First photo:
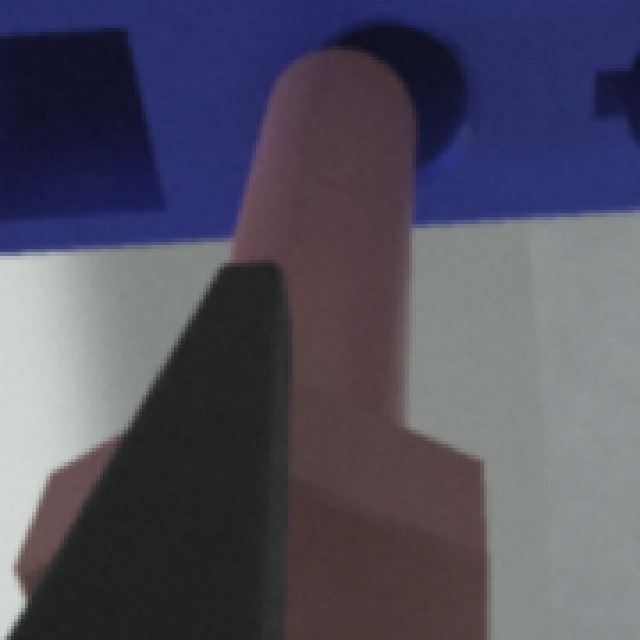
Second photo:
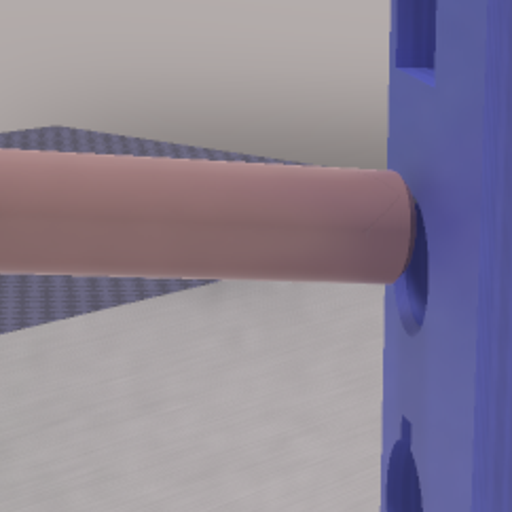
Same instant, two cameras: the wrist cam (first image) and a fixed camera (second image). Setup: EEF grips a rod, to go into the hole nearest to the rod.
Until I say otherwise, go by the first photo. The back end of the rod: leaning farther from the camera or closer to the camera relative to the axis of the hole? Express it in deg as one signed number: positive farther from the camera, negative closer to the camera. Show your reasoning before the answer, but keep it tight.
If it were straight, the rod would be seen about 27° from end-on
It's seen about 22° from end-on
Its back end leans 27 - 22 = 5° closer to the camera, so its tip points farther from the camera
Answer: -5

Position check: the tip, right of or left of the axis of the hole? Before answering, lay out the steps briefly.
Tip at (342, 119), hole at (390, 109)
Gap along the axis ≈ 2.0 mm
Pushed straight in, it lands at (341, 111)
Its miss has a component of 48.8 px left
Scale that way ≈ 8.12 px/mm
Offset = 48.8 / 8.12 = 6.0 mm
Answer: left

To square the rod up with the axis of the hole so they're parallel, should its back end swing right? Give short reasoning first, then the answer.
Tip at (342, 119)
50 mm back along its center line: (312, 337)
If it were straight, that would be at (359, 380)
The difference has a component of 41.6 px left
At about 10.8 px/mm, that's 41.6 / 10.8 = 3.9 mm
Its back end leans asin(3.9 / 50) = 4° that way, so its tip points right
Answer: yes
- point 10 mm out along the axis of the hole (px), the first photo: (395, 150)
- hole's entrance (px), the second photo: (410, 265)
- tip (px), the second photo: (398, 228)
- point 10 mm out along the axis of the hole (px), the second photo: (347, 266)
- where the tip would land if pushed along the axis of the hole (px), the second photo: (411, 227)

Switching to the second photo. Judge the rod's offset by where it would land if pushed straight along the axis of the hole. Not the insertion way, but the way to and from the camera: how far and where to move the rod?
1.3 mm farther from the camera

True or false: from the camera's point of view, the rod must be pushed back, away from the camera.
True
